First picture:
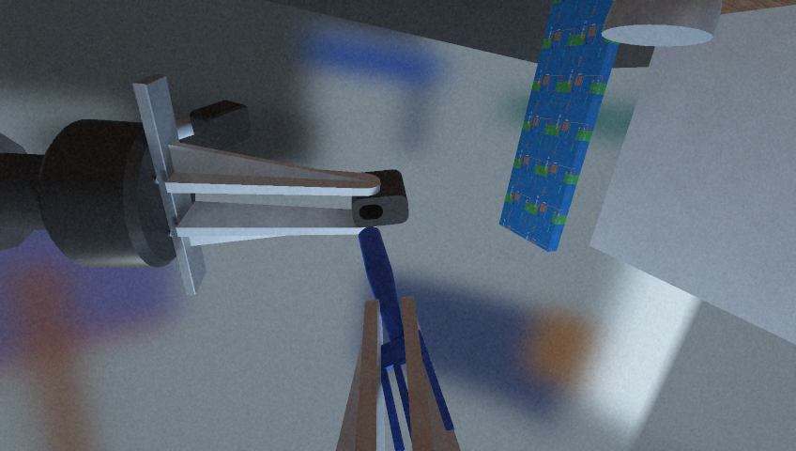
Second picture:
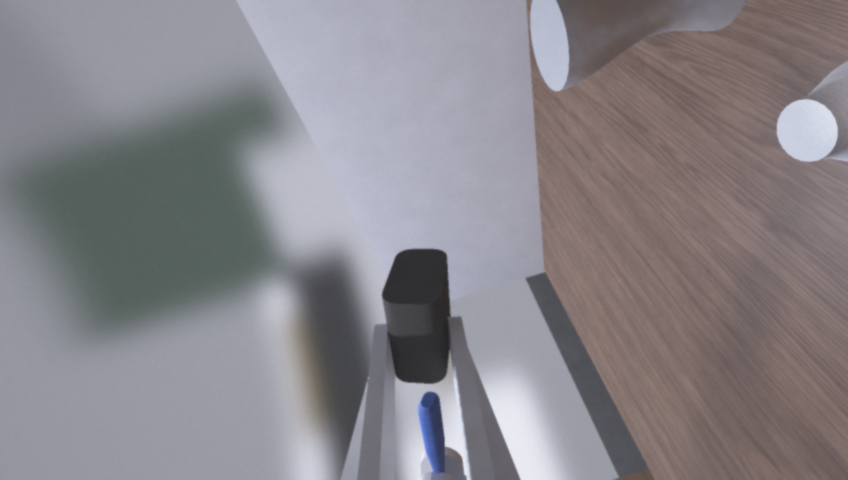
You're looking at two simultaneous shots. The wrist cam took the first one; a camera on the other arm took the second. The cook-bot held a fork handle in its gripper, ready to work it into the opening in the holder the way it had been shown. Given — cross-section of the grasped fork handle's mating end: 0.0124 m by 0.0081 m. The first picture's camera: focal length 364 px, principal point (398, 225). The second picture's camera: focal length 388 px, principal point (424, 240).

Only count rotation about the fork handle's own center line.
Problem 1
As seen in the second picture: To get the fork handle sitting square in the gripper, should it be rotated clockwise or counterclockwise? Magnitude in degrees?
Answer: Counterclockwise, 14 degrees

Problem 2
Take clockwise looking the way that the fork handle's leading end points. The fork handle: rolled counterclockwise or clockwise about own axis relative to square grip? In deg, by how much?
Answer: Counterclockwise, 14 degrees

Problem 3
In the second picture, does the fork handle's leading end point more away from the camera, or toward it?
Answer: Toward
